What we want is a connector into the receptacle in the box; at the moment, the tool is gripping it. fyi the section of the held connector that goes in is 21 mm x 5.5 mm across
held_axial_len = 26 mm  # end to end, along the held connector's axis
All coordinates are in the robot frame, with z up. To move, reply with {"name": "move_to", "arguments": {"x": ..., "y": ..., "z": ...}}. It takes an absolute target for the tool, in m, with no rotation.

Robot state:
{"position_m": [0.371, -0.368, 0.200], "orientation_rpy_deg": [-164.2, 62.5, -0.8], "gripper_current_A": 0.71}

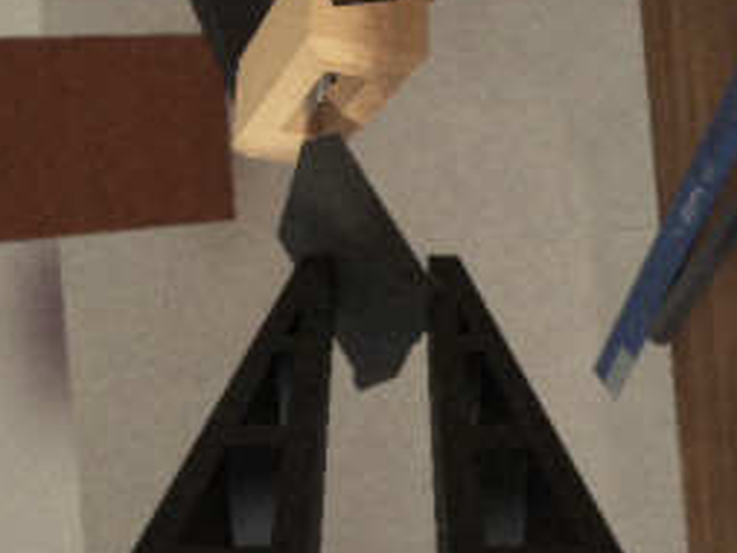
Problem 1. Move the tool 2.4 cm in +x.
{"name": "move_to", "arguments": {"x": 0.395, "y": -0.368, "z": 0.200}}
